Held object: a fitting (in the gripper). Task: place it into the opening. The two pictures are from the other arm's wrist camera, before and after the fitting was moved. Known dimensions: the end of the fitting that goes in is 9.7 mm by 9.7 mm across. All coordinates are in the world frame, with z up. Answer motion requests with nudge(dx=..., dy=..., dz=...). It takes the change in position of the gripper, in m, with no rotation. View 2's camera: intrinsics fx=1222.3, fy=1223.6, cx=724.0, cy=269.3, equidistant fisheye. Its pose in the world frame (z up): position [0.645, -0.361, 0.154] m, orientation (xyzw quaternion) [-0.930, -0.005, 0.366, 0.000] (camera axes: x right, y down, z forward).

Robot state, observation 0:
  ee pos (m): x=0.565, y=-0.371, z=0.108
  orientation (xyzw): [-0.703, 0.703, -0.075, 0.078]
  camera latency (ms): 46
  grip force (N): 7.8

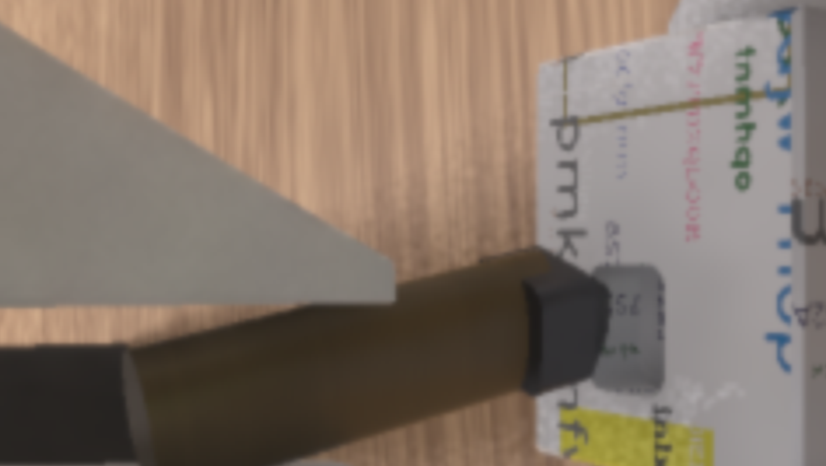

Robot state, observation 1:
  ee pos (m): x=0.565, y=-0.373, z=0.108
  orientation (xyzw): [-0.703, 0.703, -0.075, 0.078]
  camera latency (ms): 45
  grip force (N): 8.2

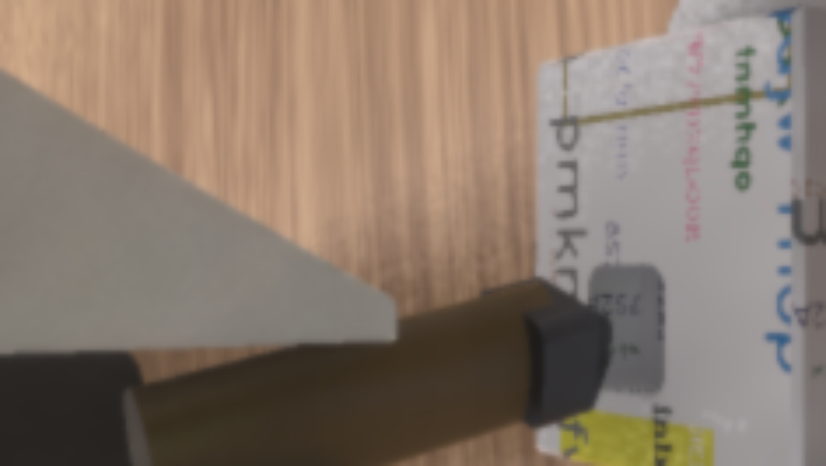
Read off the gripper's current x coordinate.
0.565
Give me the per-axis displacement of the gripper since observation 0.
x=0.000, y=-0.002, z=0.000
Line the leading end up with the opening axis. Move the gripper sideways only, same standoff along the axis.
nudge(dx=0.002, dy=0.000, dz=0.000)
